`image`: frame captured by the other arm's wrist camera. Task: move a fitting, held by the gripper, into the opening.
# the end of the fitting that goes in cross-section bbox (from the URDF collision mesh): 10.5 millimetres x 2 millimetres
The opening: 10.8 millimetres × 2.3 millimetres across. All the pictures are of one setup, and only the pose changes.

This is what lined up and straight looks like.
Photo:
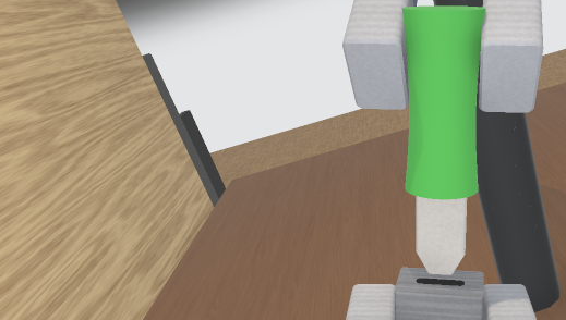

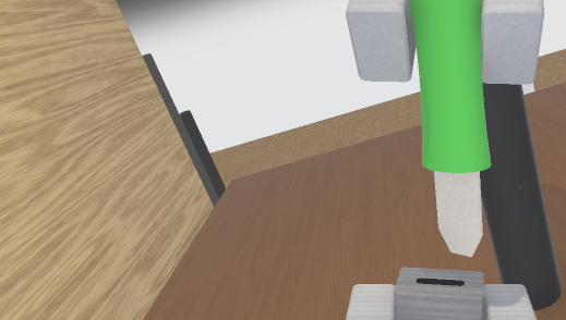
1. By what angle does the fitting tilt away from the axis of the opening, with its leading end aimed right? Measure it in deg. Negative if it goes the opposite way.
5

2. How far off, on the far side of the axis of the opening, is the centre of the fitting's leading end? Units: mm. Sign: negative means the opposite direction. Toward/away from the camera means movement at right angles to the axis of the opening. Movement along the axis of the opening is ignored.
-0.3

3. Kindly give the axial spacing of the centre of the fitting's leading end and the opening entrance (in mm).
7.4

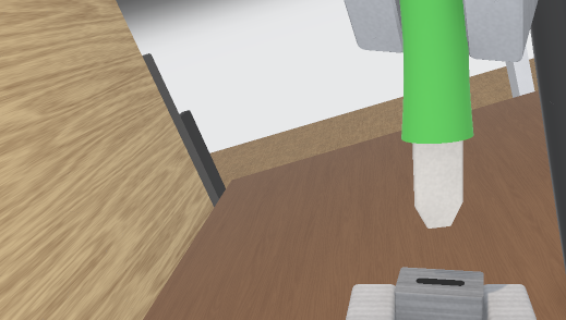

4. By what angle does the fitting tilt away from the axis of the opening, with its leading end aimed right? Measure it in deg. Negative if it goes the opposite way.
2

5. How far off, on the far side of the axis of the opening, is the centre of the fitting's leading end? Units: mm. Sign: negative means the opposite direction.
3.2

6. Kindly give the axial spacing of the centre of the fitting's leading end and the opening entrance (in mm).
12.0

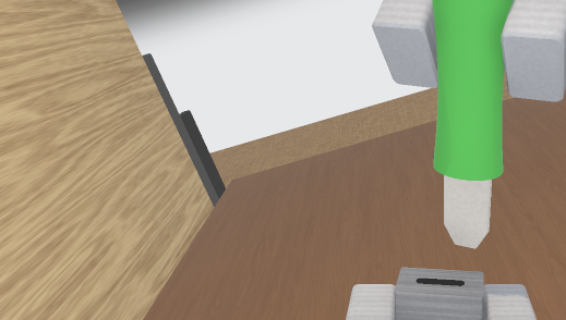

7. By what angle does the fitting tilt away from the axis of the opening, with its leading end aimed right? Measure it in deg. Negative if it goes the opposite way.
0

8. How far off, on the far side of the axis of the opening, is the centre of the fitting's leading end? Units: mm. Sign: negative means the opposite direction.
7.5

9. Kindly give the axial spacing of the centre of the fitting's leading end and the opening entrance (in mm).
5.2

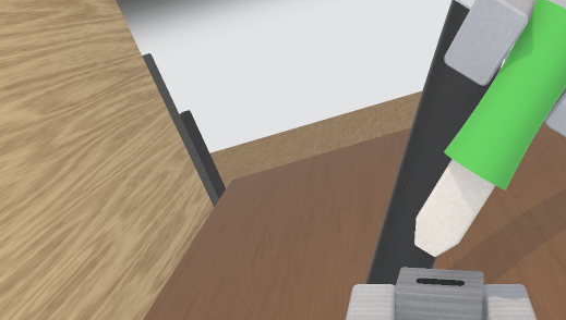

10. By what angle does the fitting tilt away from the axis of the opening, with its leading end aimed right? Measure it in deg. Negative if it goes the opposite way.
-31

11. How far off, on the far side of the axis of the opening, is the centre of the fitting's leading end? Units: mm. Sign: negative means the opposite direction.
-0.6

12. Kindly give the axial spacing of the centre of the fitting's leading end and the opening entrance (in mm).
8.2

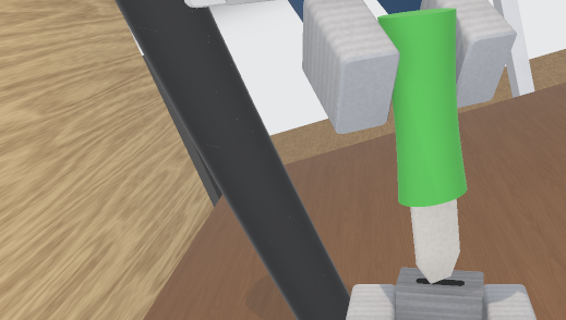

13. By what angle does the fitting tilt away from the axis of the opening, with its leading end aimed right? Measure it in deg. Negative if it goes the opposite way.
5

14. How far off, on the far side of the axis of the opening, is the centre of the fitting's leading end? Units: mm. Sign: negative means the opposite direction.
-1.4

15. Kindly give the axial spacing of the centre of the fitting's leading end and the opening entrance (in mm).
1.7

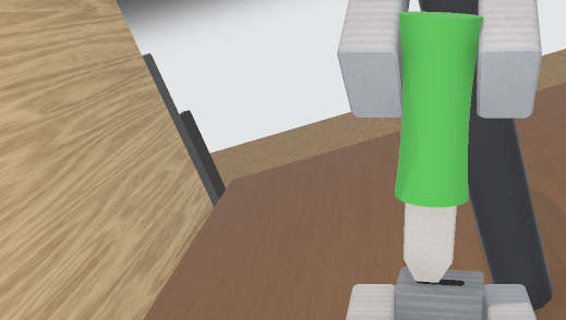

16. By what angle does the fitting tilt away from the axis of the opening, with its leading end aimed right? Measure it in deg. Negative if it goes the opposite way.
-3

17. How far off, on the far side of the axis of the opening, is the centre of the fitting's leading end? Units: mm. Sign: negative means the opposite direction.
-1.5

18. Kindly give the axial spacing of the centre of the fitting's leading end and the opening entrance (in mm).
1.3
